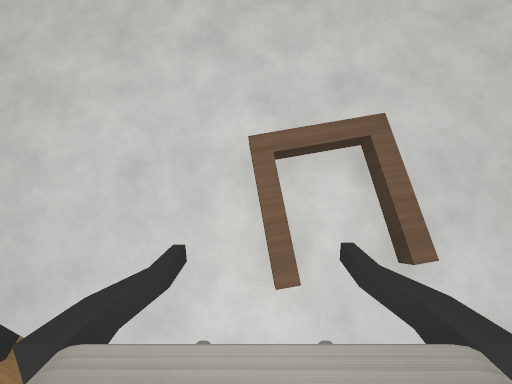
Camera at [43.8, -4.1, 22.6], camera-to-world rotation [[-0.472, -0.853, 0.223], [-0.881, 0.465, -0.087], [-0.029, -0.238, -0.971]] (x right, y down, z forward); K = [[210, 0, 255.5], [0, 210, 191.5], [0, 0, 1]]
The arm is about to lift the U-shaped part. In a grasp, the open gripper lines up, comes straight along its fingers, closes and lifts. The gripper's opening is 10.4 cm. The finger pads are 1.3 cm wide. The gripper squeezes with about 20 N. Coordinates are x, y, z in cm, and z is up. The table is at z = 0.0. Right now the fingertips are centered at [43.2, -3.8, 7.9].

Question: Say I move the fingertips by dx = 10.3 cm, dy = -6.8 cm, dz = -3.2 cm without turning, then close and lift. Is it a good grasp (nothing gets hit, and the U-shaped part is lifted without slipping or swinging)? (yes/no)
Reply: no

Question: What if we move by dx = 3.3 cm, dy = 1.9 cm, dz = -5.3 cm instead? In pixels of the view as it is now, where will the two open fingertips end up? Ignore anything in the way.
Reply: [174, 228] and [283, 226]

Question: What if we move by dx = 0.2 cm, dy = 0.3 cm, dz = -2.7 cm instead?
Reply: [193, 251] and [323, 249]

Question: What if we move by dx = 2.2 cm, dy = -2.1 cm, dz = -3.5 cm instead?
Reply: [211, 216] and [330, 214]

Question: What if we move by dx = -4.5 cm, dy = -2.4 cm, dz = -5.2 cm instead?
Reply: [251, 284] and [370, 283]
